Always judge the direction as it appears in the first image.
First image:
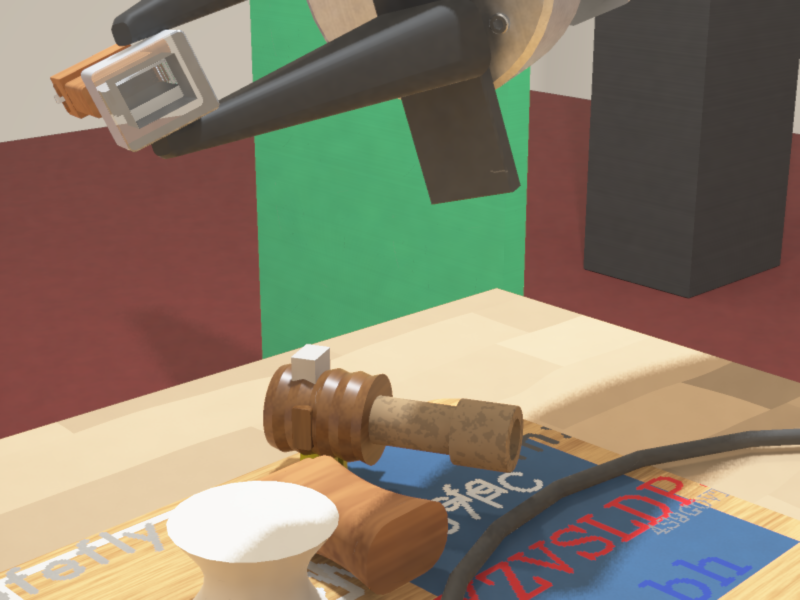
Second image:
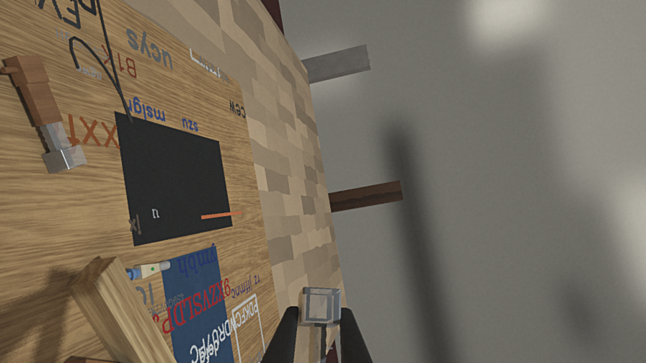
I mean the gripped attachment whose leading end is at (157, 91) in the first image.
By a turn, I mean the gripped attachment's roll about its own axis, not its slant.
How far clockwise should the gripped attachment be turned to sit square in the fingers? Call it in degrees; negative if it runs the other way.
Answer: 9
